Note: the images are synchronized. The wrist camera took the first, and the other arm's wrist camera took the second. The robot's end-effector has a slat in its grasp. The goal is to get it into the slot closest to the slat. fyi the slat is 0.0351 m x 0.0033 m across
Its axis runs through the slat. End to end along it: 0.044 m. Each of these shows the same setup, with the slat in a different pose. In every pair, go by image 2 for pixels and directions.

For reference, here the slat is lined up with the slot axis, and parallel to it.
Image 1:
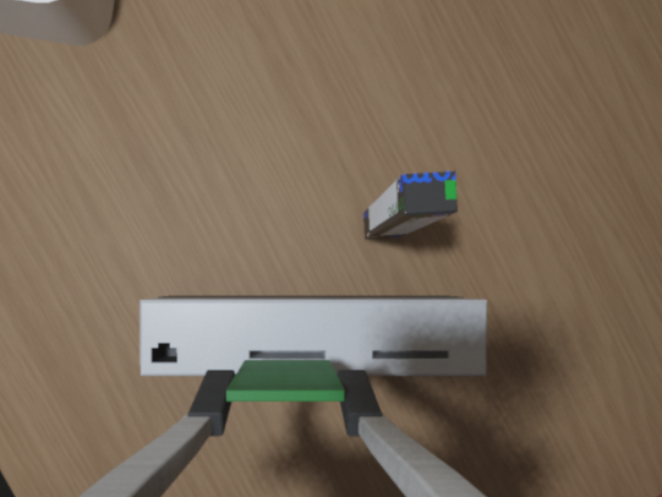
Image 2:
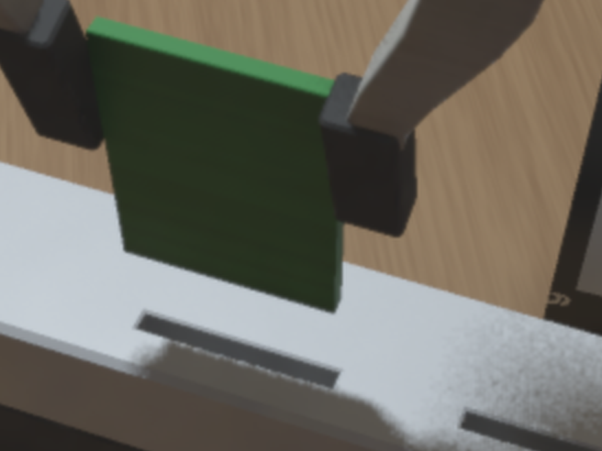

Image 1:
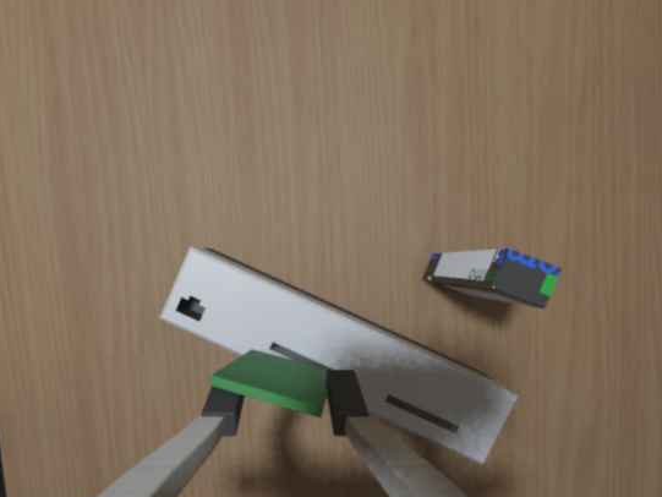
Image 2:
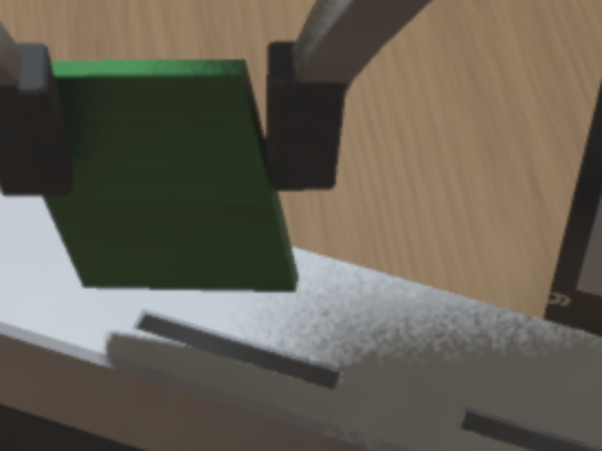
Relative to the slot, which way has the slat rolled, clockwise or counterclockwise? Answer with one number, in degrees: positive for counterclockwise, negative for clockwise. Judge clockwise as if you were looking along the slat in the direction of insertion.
11.7

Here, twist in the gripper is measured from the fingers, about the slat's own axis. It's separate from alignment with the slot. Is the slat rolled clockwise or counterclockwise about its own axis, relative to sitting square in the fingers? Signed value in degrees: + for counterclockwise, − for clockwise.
-13.0

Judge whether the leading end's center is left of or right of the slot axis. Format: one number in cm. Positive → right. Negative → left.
-0.66

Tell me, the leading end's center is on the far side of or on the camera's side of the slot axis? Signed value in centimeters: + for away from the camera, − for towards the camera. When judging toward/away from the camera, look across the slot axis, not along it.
0.34
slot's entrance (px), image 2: (237, 349)
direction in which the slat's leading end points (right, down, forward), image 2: [0.10, 0.61, 0.78]
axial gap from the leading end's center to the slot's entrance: 1.40 cm
